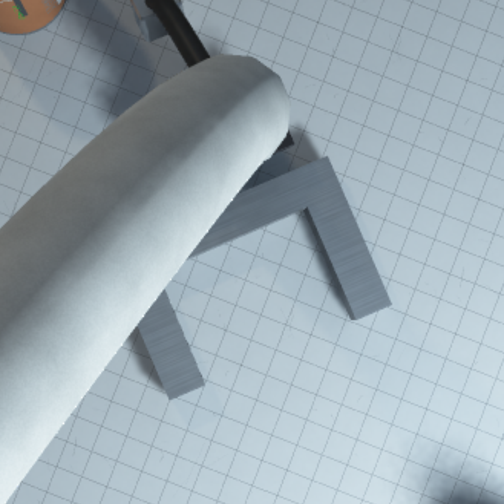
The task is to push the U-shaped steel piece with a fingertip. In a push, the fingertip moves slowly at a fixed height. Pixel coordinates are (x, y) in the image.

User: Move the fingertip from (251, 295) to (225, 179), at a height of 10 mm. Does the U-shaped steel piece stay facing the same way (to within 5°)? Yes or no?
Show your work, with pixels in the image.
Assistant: In the image, it goes mostly up.
The center of mass is at (239, 259).
The push's line passes through the center of mass.
Pushing up, through the center of mass, slides it with almost no turn.
Answer: Yes
